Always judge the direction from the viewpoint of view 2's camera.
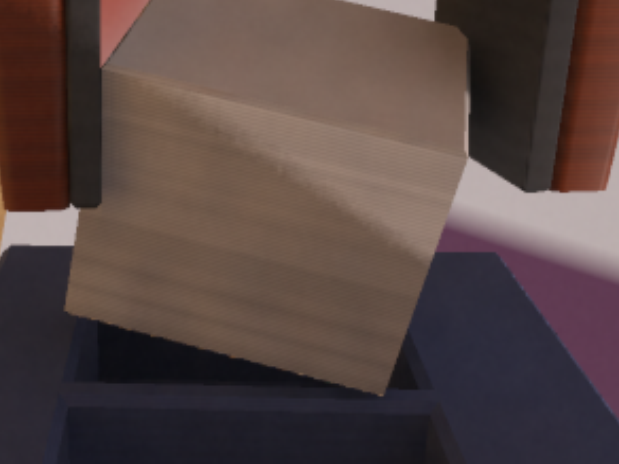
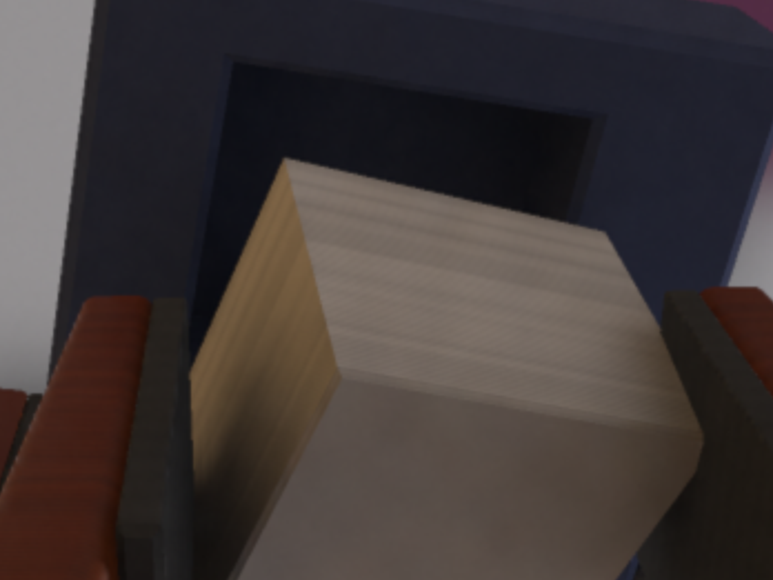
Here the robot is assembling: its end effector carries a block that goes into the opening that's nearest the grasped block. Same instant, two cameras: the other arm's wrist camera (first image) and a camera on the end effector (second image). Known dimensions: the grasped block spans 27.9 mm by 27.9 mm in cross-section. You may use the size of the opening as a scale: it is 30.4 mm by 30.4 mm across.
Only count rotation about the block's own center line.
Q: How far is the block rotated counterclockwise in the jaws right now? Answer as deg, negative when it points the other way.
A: -21
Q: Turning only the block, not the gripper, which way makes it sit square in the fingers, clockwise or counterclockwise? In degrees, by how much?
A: Counterclockwise, 21 deg
